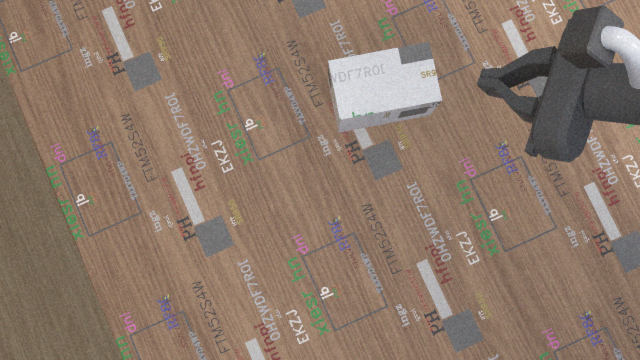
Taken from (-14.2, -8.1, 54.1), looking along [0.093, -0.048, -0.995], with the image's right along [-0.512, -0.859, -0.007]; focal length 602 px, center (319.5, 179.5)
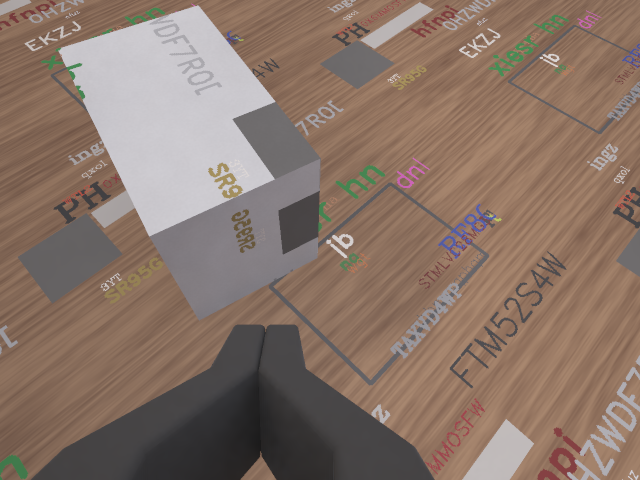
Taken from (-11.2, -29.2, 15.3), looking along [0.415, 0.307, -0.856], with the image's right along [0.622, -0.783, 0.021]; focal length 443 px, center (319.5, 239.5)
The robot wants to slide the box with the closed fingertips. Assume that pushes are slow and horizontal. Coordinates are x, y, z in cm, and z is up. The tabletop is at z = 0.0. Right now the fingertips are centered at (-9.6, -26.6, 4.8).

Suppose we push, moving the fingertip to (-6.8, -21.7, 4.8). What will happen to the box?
It slides along with almost no turn.
